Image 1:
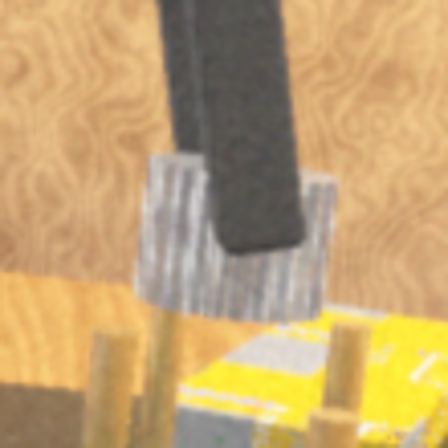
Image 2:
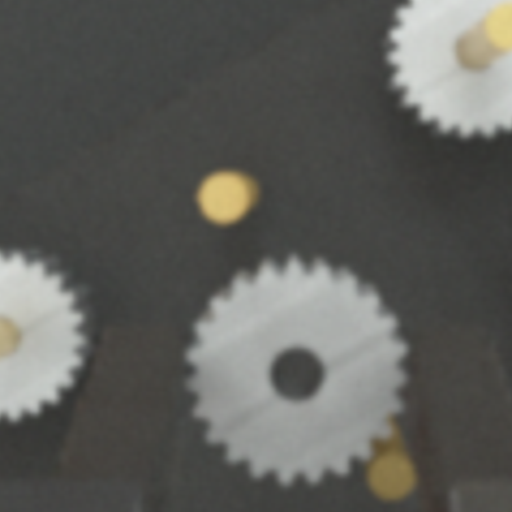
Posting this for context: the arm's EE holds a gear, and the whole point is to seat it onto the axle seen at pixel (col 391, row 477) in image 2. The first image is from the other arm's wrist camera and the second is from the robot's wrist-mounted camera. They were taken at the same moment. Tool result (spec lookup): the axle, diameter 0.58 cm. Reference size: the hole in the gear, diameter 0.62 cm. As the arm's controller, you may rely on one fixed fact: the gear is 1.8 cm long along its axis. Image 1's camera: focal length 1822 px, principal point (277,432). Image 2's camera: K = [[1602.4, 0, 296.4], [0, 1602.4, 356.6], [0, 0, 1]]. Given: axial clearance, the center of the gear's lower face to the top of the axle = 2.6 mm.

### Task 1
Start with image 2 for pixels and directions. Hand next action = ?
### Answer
Shift the gear 11.9 mm right and 15.6 mm toward the bottom of the picture. Then push it straight on.
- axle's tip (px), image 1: (116,331)
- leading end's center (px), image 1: (227,304)
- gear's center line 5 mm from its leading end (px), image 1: (232,267)
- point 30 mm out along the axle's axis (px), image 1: (142,88)
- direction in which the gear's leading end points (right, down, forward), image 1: [-0.13, 0.96, 0.24]
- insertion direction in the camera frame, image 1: [-0.13, 0.96, 0.24]
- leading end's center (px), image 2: (297,356)
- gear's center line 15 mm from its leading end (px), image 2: (297,371)
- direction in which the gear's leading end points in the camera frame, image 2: [0.00, -0.11, 0.99]
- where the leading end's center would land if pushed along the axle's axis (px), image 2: (297,354)
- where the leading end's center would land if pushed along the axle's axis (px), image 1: (225,323)
